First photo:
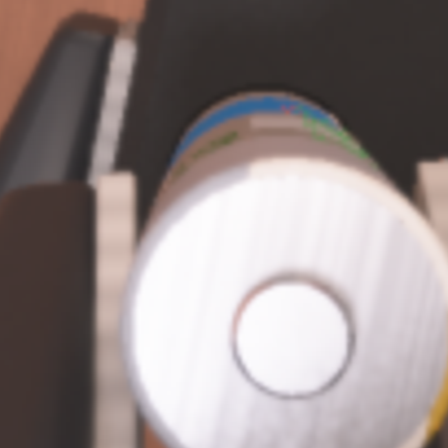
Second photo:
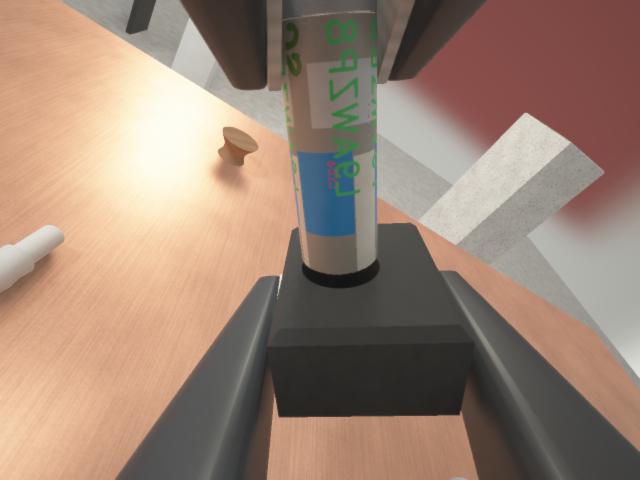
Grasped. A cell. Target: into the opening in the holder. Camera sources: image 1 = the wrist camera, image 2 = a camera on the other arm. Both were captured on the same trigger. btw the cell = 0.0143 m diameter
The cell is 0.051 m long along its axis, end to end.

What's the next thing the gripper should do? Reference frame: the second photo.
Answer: It's lined up and straight, so push it straight in.
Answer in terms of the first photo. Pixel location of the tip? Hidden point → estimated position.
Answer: [266, 188]
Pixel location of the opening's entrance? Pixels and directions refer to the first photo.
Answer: [265, 185]
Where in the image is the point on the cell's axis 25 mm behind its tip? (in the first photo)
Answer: [275, 240]
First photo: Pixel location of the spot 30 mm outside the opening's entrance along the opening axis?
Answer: [292, 248]
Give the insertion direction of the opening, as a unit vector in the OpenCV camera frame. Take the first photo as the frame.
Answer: [0.06, -0.01, 1.00]
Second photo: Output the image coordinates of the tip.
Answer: [339, 254]
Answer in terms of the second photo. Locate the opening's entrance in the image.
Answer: [340, 265]
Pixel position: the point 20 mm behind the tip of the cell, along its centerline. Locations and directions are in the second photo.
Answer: [333, 150]
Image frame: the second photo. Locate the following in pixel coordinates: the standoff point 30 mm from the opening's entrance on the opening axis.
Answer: [335, 101]
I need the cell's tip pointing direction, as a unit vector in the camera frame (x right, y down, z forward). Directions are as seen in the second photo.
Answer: [0.08, 0.88, 0.47]
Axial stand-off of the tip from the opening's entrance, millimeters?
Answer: 2 mm
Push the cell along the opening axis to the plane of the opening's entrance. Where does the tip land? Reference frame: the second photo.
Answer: [339, 265]
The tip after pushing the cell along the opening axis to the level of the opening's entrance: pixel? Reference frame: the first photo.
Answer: [264, 184]
